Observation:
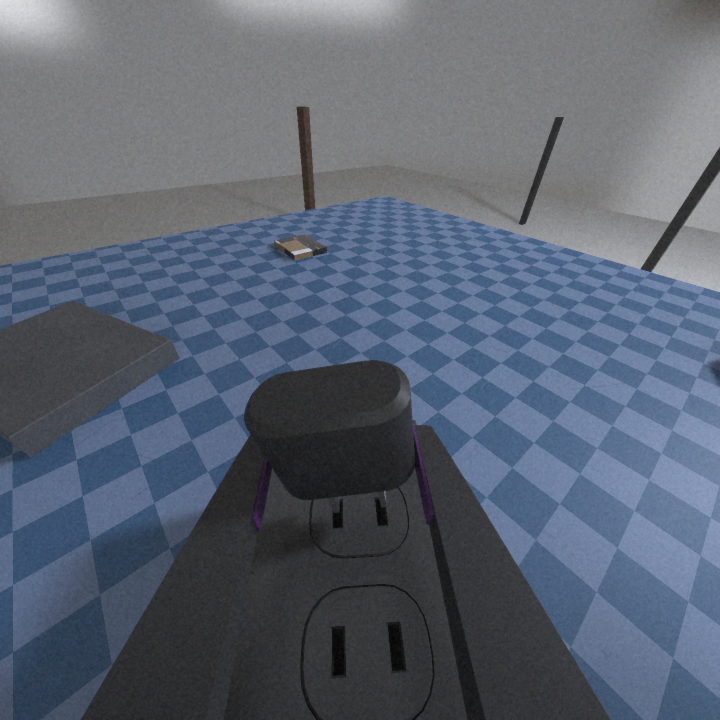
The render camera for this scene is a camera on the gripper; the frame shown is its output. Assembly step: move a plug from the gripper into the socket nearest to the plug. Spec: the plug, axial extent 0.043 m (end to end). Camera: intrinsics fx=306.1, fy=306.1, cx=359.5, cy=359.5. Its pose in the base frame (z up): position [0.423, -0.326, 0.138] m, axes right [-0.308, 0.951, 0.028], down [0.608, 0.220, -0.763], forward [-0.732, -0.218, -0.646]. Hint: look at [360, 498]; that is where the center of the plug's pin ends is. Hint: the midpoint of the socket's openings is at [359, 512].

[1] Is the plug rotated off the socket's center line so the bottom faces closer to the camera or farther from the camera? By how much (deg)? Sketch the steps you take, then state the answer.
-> Bottom at [360, 498]
30 mm back along its center line: [338, 433]
If it were straight, that would be at [364, 431]
The difference has a component of 2.1 px closer to the camera
At about 3.95 px/mm, that's 2.1 / 3.95 = 0.5 mm
Its rear end leans asin(0.5 / 30) = 1° that way, so its bottom points farther from the camera
So: farther, 1°
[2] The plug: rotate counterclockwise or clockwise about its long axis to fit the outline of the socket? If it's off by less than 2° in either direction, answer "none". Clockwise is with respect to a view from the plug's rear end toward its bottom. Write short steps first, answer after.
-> Across its bottom, its midline runs from [334, 501] to [385, 495]
Matched to the socket, that would run from [334, 502] to [385, 495]
So it's rolled about 1° clockwise
So: none
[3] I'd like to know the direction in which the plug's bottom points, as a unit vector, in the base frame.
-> [-0.06, 0.17, -0.98]
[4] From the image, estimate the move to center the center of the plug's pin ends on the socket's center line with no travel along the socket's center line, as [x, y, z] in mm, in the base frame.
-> [0.2, 0.0, 0.0]
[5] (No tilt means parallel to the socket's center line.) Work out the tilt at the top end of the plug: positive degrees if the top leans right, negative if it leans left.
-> -10°
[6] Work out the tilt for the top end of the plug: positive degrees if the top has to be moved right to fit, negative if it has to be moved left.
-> +10°
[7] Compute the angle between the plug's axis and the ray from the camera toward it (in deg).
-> 26°
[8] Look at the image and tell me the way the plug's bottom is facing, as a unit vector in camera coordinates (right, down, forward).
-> [0.15, 0.75, 0.64]
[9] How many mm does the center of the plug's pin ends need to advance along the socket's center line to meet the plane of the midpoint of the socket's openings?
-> 8.1 mm
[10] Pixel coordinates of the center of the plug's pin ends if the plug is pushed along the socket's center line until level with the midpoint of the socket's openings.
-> [359, 511]
